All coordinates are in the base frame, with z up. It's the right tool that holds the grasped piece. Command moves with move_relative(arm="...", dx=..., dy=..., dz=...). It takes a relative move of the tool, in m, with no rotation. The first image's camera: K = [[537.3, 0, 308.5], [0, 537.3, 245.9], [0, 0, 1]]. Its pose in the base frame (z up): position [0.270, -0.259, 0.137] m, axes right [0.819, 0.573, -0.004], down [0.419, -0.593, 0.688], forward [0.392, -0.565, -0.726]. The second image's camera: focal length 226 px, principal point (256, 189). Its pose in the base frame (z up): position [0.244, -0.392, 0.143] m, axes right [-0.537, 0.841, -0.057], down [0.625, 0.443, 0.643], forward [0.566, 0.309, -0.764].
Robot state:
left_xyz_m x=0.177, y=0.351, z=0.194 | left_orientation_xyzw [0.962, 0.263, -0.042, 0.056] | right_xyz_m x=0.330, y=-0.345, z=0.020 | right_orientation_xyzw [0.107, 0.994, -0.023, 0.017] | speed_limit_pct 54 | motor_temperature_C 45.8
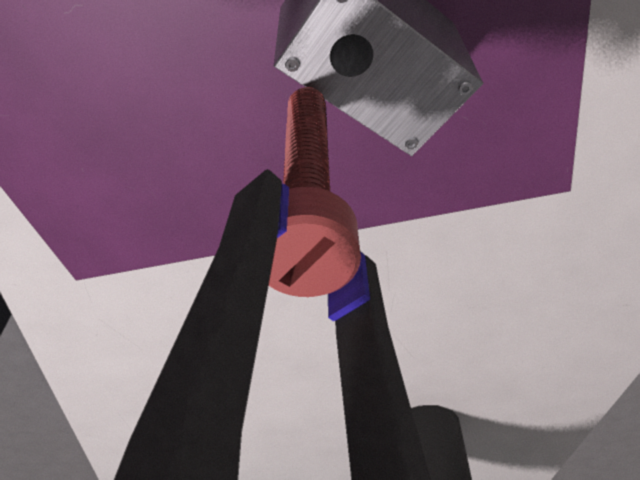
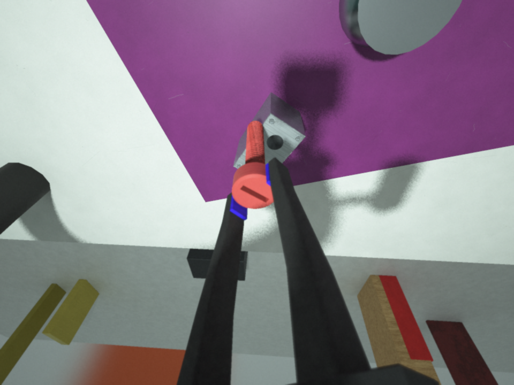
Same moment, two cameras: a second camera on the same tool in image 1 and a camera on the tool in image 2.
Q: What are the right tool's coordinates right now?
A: x=0.330, y=-0.345, z=0.020

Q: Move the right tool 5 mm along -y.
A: move_relative(arm="right", dx=0.000, dy=-0.005, dz=0.000)
